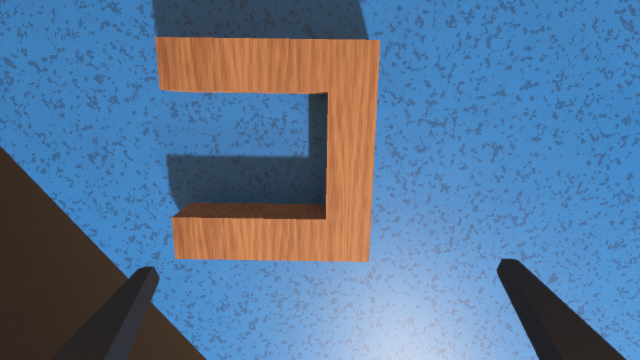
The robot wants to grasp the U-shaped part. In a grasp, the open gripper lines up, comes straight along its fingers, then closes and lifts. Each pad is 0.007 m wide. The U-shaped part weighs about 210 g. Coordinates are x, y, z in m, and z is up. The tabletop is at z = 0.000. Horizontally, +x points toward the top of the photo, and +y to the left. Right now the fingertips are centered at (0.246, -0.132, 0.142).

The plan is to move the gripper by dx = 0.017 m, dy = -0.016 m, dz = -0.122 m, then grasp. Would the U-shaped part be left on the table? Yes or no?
No

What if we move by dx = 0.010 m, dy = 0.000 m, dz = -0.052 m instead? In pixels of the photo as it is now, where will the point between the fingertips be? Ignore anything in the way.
(325, 194)

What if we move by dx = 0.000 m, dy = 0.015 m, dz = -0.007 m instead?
(282, 257)
